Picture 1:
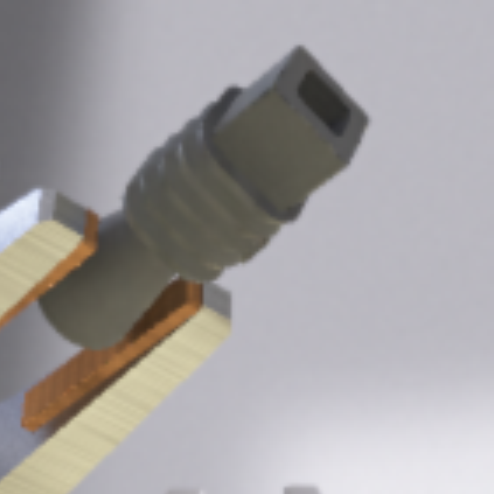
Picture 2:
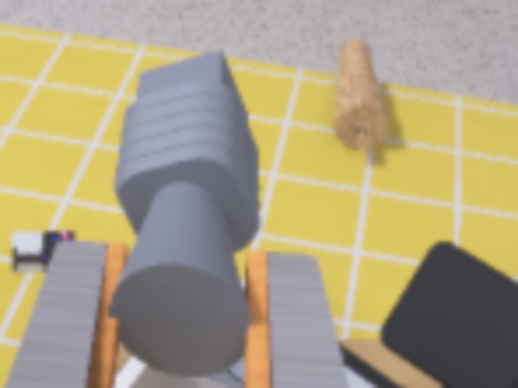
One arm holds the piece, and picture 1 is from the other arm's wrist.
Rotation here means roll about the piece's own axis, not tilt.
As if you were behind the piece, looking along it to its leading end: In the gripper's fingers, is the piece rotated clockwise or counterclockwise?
Counterclockwise

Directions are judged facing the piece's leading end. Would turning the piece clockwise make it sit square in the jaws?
No
